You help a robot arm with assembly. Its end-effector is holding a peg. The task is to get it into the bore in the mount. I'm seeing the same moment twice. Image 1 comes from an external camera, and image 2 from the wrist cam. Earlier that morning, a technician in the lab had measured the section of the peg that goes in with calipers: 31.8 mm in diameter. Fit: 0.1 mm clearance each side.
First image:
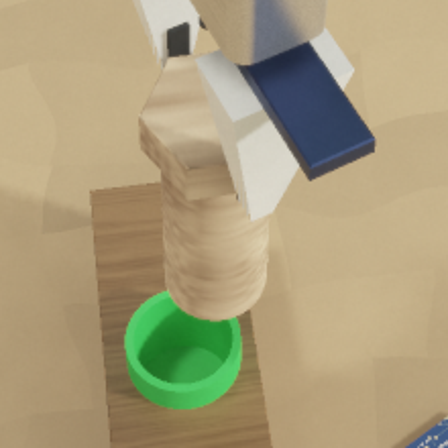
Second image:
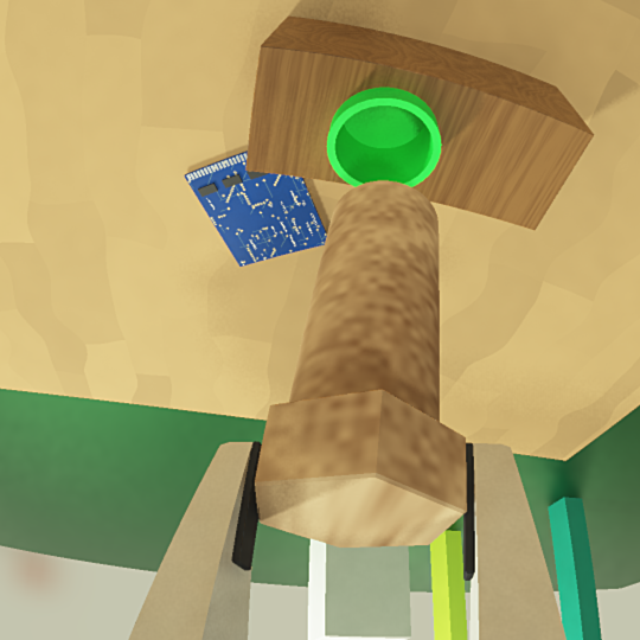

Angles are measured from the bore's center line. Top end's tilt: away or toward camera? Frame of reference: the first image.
toward
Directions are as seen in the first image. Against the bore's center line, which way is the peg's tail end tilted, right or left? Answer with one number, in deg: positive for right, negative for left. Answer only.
+1
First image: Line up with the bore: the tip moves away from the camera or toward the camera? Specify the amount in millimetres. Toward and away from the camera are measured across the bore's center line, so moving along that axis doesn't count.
Toward, 4.3 mm
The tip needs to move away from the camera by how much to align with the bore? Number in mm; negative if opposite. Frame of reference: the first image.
-4.3
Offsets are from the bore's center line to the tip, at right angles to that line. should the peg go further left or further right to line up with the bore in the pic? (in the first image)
further left
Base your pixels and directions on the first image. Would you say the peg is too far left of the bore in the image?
No
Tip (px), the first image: (215, 273)
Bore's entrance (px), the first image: (183, 338)
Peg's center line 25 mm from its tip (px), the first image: (215, 231)
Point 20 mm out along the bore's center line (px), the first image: (181, 304)
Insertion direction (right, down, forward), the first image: [-0.02, 0.75, 0.67]
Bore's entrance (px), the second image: (383, 148)
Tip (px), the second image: (384, 225)
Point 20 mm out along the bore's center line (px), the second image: (383, 177)
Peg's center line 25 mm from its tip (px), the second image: (378, 279)
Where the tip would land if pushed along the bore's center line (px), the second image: (385, 177)
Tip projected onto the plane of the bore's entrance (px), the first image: (216, 324)
